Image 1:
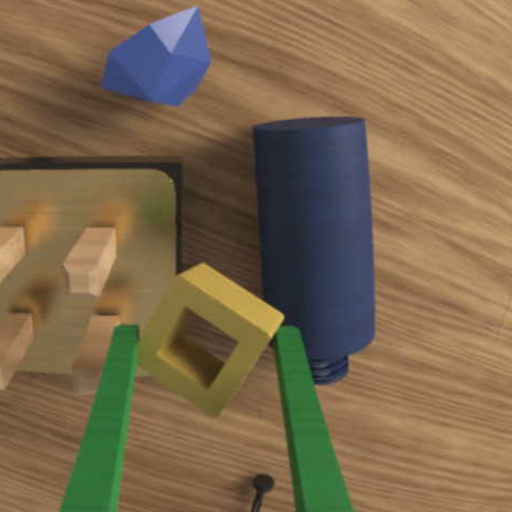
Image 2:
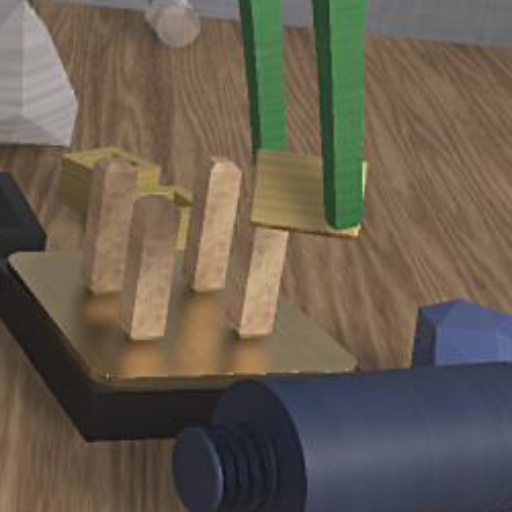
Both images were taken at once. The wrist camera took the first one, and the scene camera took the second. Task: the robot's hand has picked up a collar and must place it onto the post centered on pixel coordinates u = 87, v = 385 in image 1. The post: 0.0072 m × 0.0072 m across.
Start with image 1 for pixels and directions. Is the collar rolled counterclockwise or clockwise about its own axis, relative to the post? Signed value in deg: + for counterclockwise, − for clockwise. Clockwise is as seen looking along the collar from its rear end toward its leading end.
-28
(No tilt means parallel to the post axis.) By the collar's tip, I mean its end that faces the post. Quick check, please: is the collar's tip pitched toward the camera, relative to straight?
No
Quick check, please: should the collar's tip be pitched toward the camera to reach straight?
Yes
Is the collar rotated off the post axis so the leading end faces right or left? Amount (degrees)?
Right, 21 deg
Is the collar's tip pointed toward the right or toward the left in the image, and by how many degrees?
Toward the right, 21°
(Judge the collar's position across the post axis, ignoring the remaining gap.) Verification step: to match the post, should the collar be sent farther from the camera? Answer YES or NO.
YES
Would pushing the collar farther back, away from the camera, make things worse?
No
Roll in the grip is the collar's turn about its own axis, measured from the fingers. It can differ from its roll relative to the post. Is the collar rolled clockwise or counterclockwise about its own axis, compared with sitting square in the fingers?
Clockwise
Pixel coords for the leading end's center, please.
(218, 328)
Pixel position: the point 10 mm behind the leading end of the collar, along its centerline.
(202, 343)
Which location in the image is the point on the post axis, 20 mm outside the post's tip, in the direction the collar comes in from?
(70, 440)
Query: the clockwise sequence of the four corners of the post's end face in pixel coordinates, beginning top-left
(78, 377), (95, 377), (97, 393), (79, 392)
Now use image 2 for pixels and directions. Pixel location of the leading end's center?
(300, 231)
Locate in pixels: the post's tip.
(159, 198)
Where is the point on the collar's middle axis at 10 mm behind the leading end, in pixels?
(307, 177)
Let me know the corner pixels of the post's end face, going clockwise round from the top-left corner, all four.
(146, 195), (164, 194), (172, 201), (153, 201)
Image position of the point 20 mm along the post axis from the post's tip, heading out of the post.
(172, 102)
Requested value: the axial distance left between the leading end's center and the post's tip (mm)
4 mm
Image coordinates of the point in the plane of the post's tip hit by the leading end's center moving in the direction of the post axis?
(296, 249)
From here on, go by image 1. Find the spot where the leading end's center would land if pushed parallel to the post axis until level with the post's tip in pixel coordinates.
(217, 320)
